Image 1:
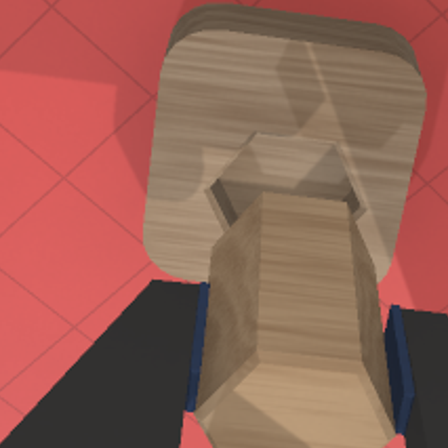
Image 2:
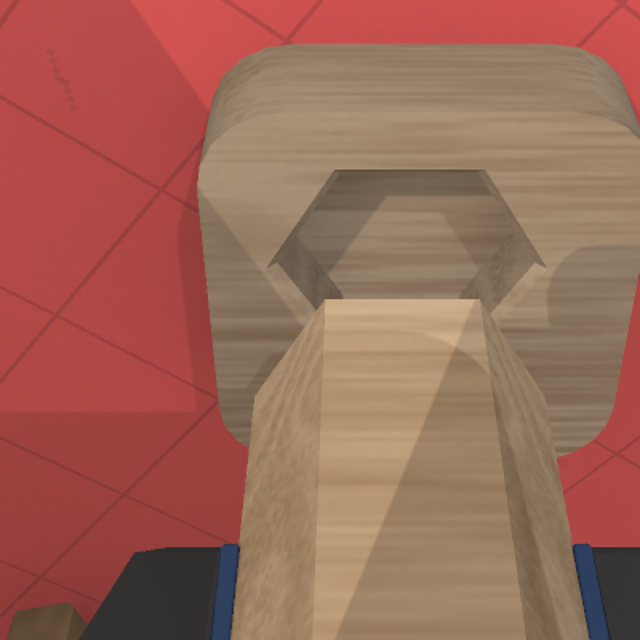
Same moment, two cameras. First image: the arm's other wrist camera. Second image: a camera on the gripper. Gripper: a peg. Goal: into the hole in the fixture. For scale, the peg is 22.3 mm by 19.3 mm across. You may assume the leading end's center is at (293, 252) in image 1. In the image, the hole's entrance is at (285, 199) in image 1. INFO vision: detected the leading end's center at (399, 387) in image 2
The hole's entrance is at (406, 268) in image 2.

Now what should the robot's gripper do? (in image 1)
Tilt the peg's back end 2° towards the camera, pivoting on its leading end. Shift the peg 1.1 mm left. Then guide it straight in.
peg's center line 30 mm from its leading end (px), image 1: (295, 415)
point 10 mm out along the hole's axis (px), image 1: (286, 236)
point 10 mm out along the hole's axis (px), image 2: (411, 349)
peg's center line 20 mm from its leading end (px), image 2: (408, 613)
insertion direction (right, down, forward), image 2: [0.00, -0.58, 0.81]
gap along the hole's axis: 14.0 mm
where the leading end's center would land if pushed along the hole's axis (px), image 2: (394, 270)
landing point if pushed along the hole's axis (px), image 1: (292, 199)
